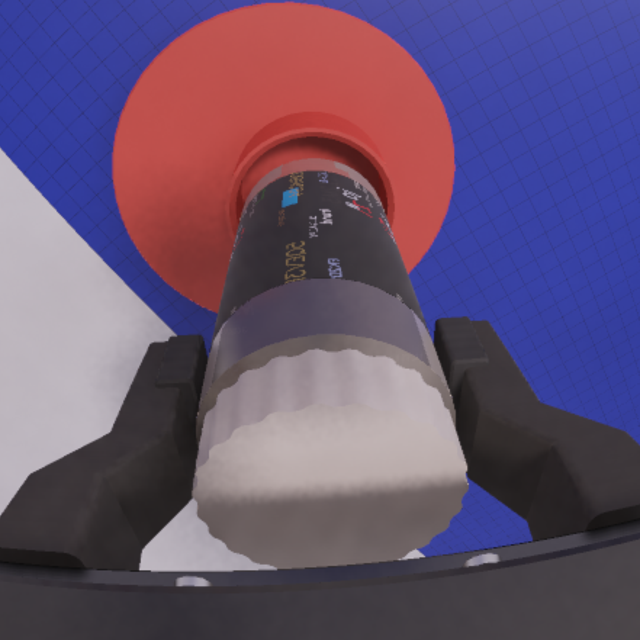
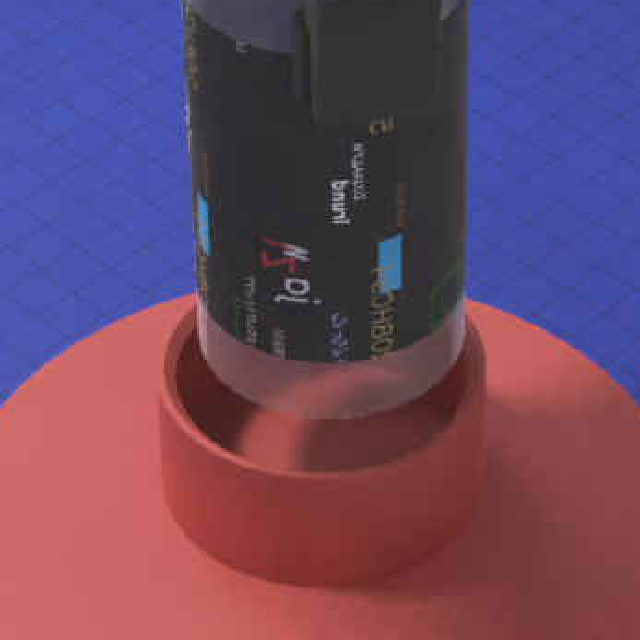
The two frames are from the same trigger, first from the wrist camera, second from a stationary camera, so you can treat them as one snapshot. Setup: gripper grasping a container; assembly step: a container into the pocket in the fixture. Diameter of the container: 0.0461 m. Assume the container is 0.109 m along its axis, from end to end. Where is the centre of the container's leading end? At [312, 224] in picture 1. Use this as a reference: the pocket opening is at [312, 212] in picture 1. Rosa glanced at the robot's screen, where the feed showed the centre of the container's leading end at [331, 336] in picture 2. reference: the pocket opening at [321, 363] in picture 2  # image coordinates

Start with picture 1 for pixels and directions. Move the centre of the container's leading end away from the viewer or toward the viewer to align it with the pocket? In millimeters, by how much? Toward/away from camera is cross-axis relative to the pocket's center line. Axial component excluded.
toward, 1.9 mm
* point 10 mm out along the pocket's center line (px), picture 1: [312, 224]
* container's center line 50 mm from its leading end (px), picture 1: [317, 306]
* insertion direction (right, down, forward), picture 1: [-0.09, -0.57, 0.82]
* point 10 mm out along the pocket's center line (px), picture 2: [320, 320]
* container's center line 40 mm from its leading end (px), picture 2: [328, 156]
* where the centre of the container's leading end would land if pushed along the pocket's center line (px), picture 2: [331, 361]
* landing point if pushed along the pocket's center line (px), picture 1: [312, 218]
